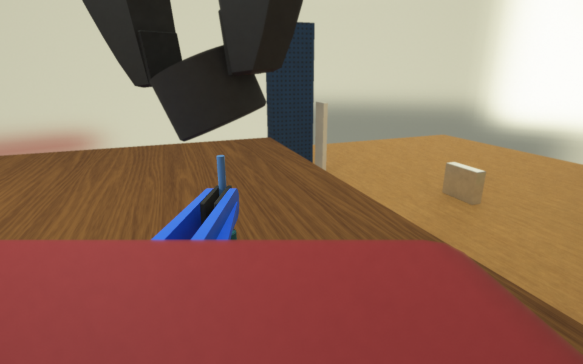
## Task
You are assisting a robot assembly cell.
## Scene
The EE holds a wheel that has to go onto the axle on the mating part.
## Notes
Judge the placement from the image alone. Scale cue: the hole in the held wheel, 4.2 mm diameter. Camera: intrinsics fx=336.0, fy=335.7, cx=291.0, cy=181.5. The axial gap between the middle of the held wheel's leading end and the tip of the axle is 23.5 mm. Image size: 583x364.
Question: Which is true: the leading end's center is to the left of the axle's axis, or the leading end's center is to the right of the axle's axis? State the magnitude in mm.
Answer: 2.4 mm right
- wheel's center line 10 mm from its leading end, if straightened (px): (222, 89)
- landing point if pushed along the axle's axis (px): (229, 194)

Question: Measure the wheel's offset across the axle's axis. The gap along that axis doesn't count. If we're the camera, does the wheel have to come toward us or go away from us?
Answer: away from us
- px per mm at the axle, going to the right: 2.1
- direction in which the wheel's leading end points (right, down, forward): [0.39, 0.88, 0.27]

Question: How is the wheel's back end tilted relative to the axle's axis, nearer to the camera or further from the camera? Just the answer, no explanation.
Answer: further

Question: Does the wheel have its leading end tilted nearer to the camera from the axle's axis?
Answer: yes

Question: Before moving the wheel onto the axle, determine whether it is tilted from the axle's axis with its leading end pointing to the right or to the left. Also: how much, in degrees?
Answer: 22° right

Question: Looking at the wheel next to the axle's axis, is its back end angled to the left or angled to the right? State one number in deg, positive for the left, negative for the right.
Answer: 22
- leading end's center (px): (225, 123)
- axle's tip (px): (220, 155)
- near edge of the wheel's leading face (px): (223, 125)
